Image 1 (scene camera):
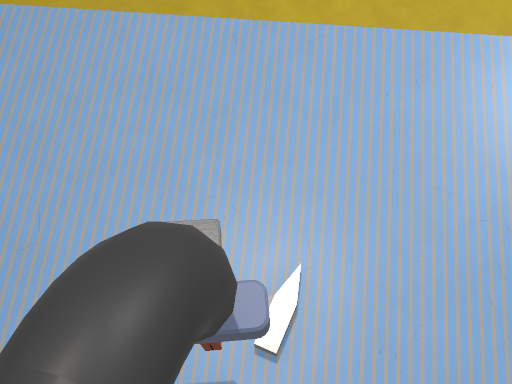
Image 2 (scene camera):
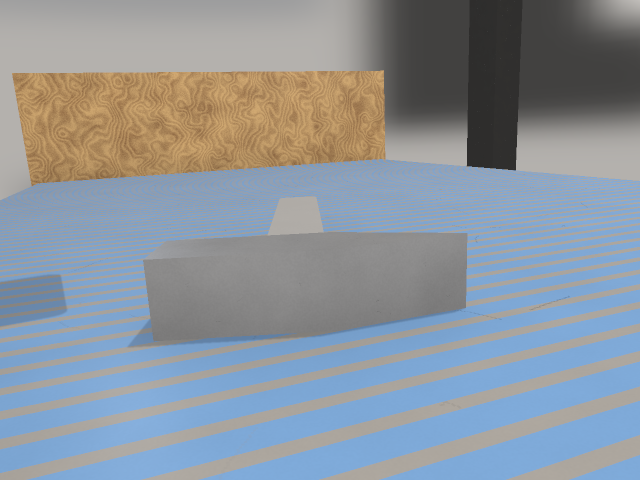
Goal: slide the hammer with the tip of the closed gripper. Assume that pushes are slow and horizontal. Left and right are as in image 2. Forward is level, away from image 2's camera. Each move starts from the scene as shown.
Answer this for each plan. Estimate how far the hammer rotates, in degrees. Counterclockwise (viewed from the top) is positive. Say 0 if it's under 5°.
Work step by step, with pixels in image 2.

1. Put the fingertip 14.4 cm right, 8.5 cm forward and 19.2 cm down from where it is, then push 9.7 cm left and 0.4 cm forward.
Center of mass: [286, 275]
Path: [390, 223] to [239, 229]
Looking along the push, its line passes 11.4 cm right of the center of mass.
Pushing on the right turns it counterclockwise.
Answer: 27

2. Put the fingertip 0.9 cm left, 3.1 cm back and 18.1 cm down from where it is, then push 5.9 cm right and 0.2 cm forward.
Center of mass: [286, 275]
Path: [56, 267] to [199, 259]
The line of the push goes through the center of mass.
That leaves almost no lever to turn it.
Answer: 0

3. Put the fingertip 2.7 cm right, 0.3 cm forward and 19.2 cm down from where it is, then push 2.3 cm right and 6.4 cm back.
Center of mass: [286, 275]
Path: [170, 265] to [180, 311]
Looking along the push, its line passes 4.5 cm right of the center of mass.
Pushing on the right turns it counterclockwise.
Answer: 37

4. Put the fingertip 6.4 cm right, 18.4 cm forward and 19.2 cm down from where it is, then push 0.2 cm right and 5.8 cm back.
Center of mass: [286, 275]
Path: [278, 206] to [274, 218]
Looking along the push, its line passes 1.3 cm right of the center of mass.
The fingertip meets that side 61° from head-on, so it slides along it, and the force ends up near the center of mass.
Answer: 0
